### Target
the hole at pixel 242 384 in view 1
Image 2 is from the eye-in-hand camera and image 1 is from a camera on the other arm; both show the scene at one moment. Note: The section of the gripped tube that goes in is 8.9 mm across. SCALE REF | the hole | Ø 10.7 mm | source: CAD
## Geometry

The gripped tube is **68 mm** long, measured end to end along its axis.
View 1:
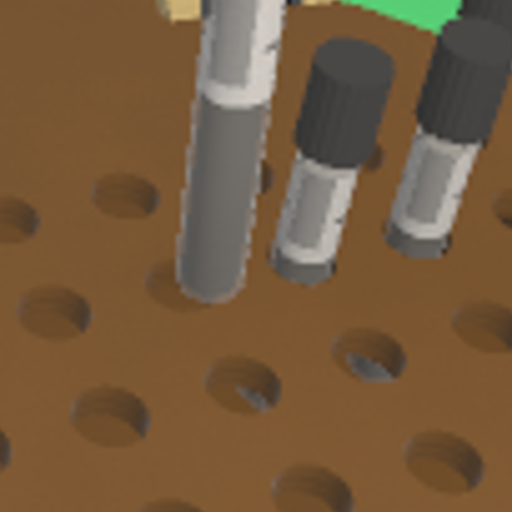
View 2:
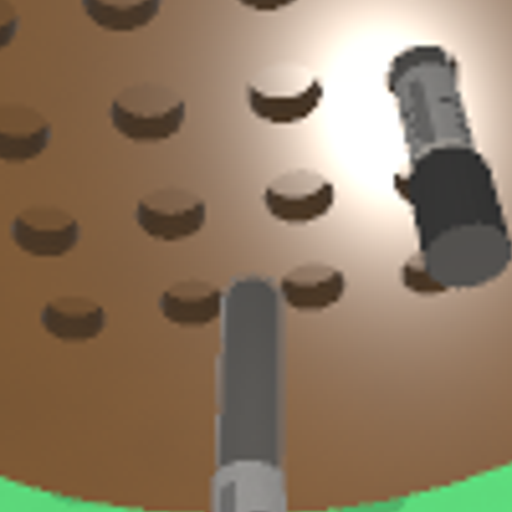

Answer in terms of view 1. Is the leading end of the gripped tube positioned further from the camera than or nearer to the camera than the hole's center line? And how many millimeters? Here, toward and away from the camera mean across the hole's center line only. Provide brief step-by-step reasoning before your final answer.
View 1: leading end at (208,281), hole at (242,384)
View 2: leading end at (253,292), hole at (299,196)
Let g be the gap along the axis, d the offset away from view 1's camera, and s the offset to the right in view 1
s ≈ -7.6 mm
In view 1 it looks 11.7 mm out along the axis: 0.69 g + 0.73 d + 0.02 s = 11.7
In view 2 it looks 12.6 mm out along the axis: 0.66 g - 0.61 d + 0.44 s = 12.6
Solving: g = 20.9 mm, d = -3.5 mm
=> 3.5 mm nearer
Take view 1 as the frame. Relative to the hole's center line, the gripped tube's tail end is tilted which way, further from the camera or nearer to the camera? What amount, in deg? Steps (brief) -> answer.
Leading end at (208,281)
30 mm back along its center line: (232,104)
If it were straight, that would be at (249,103)
The difference has a component of 4.6 px nearer to the camera
At about 5.15 px/mm, that's 4.6 / 5.15 = 0.9 mm
Its tail end leans asin(0.9 / 30) = 2° that way, so its leading end points further from the camera
=> 2 degrees nearer
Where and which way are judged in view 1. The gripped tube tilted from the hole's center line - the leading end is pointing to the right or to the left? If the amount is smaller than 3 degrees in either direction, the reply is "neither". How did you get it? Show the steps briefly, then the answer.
Leading end at (208,281)
30 mm back along its center line: (232,104)
If it were straight, that would be at (249,103)
The difference has a component of 16.5 px to the left
At about 8.52 px/mm, that's 16.5 / 8.52 = 1.9 mm
Its tail end leans asin(1.9 / 30) = 4° that way, so its leading end points to the right
=> Right
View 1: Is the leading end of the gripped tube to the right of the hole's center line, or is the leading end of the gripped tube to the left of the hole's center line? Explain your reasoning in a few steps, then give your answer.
Leading end at (208,281), hole at (242,384)
Gap along the axis ≈ 20.9 mm
Pushed straight in, it lands at (184,388)
Its miss has a component of 56.2 px to the left
Scale that way ≈ 7.41 px/mm
Offset = 56.2 / 7.41 = 7.6 mm
=> Left
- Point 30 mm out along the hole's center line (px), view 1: (283,227)
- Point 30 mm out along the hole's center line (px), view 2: (317,340)
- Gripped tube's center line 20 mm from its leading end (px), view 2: (250,400)
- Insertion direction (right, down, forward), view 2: [-0.07, -0.70, 0.71]
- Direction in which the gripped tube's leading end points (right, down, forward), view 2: [0.00, -0.70, 0.72]
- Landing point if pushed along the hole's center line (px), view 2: (245,195)
